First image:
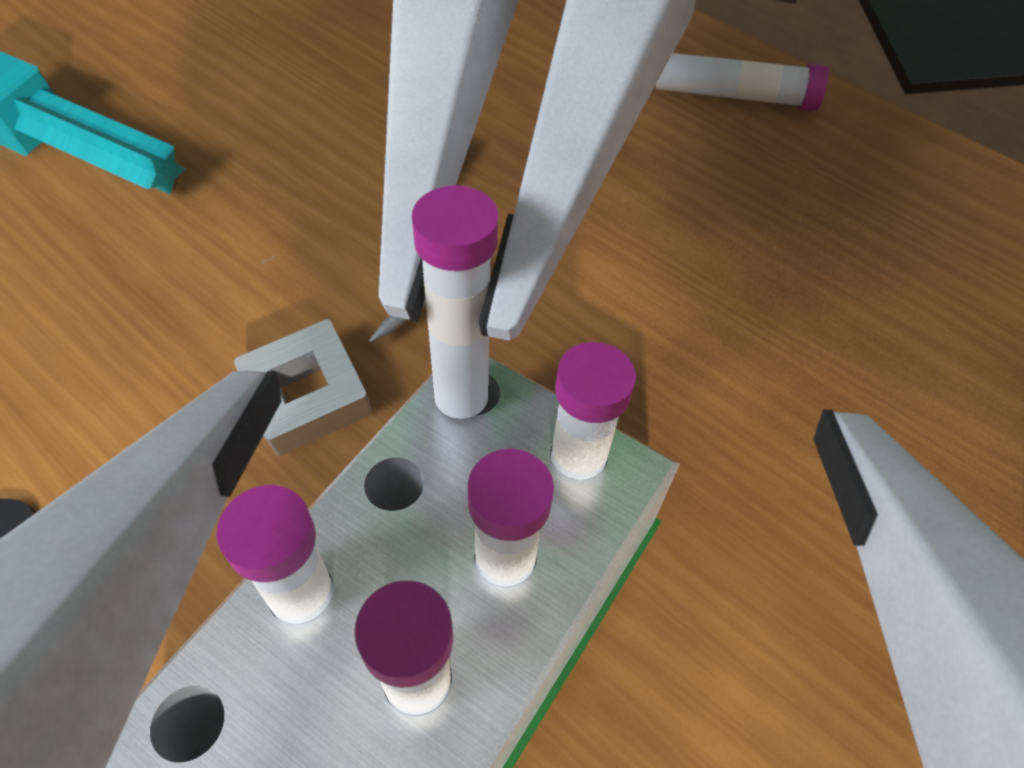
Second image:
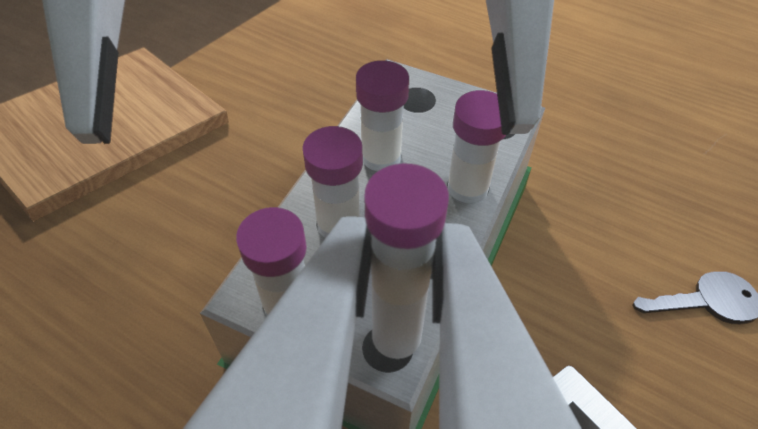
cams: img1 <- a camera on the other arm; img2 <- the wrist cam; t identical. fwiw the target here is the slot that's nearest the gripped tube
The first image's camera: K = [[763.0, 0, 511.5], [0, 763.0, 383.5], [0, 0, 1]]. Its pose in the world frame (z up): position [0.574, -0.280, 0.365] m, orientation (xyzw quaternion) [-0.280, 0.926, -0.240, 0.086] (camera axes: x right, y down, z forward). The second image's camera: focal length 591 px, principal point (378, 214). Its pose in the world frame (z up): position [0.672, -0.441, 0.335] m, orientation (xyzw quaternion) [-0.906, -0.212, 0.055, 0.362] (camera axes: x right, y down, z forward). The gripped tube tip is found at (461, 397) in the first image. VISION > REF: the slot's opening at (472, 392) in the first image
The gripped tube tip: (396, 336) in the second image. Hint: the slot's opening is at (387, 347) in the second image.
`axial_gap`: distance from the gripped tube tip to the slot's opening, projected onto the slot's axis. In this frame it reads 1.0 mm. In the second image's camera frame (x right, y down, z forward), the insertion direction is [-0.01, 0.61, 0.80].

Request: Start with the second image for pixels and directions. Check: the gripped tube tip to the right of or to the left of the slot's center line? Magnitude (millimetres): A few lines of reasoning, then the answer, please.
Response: Leading end at (396, 336), slot at (387, 347)
Gap along the axis ≈ 1.0 mm
Pushed straight in, it lands at (396, 338)
Its miss has a component of 8.1 px to the right
Scale that way ≈ 3.38 px/mm
Offset = 8.1 / 3.38 = 2.4 mm
Answer: right, 2.4 mm

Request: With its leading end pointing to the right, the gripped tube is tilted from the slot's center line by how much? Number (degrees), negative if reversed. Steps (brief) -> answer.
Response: Leading end at (396, 336)
50 mm back along its center line: (403, 240)
If it were straight, that would be at (403, 240)
The difference has a component of 0.0 px to the right
At about 4.37 px/mm, that's 0.0 / 4.37 = 0.0 mm
Its rear end leans asin(0.0 / 50) = 0° that way
Answer: 0

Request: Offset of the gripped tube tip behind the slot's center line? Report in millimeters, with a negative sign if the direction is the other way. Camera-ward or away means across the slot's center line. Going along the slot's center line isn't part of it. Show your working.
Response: The second image: leading end at (396, 336), slot at (387, 347)
The first image: leading end at (461, 397), slot at (472, 392)
Let g be the gap along the axis, d the offset away from the second image's camera, and s the offset to the right in the second image
s ≈ 2.4 mm
In the second image it looks 3.3 mm out along the axis: 0.42 g + 0.91 d - 0.01 s = 3.3
In the first image it looks -1.5 mm out along the axis: 0.56 g - 0.8 d + 0.21 s = -1.5
Solving: g = 1.0 mm, d = 3.2 mm
Answer: 3.2
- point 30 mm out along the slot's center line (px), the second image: (390, 297)
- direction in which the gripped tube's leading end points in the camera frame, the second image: [-0.01, 0.61, 0.80]
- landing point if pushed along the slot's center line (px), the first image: (461, 400)
